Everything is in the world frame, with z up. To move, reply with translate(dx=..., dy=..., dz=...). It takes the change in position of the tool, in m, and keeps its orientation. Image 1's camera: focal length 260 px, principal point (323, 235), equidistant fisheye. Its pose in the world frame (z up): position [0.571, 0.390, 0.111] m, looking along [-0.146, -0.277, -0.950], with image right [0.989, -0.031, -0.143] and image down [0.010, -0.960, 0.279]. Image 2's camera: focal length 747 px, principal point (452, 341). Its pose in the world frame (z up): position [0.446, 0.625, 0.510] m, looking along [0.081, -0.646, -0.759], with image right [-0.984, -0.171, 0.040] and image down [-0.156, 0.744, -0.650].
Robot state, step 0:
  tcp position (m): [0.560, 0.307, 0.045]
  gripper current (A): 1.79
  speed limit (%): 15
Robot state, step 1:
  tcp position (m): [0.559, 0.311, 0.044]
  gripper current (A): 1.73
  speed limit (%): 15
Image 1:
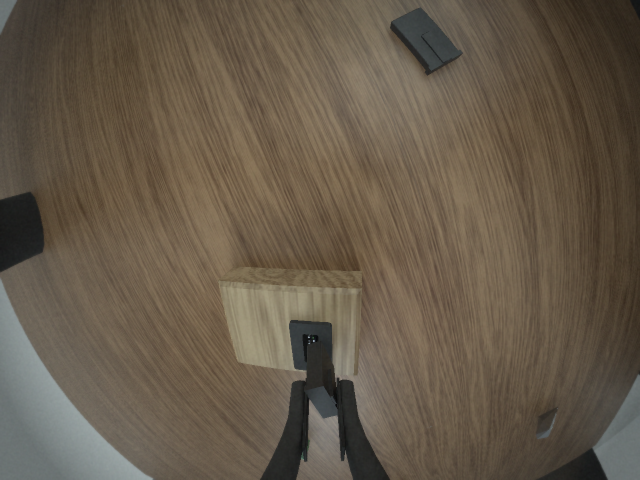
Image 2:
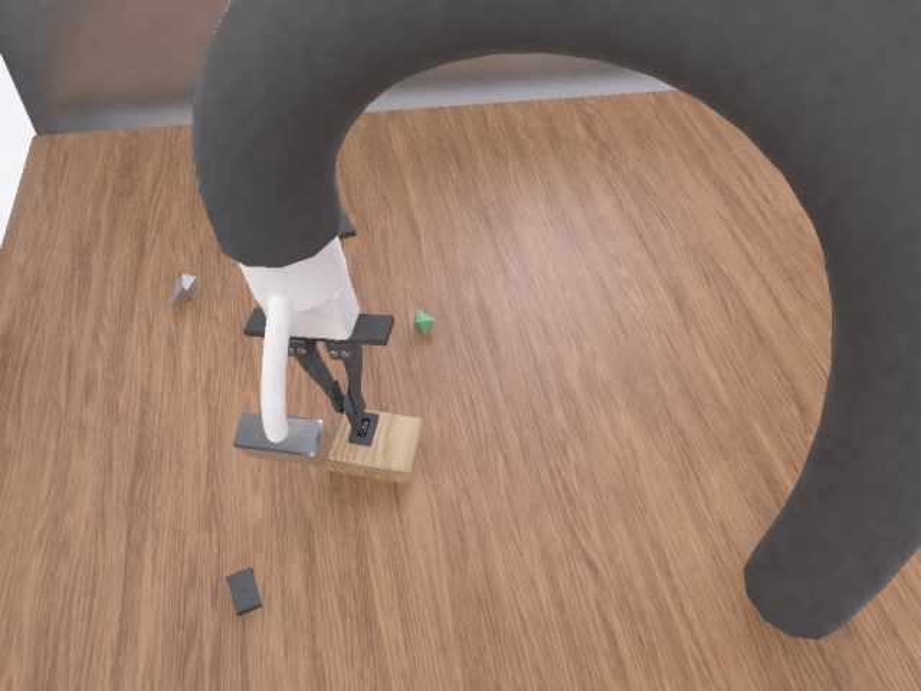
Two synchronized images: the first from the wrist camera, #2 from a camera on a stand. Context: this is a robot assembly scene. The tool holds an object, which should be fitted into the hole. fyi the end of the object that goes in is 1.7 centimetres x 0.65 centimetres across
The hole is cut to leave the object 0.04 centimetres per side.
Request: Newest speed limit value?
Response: 15%

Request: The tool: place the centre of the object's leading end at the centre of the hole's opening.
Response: translate(dx=-0.005, dy=0.000, dz=-0.004)

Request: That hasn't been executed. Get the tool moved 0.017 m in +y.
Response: translate(dx=0.000, dy=0.017, dz=0.000)

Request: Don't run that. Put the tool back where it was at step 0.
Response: translate(dx=0.001, dy=-0.004, dz=0.001)
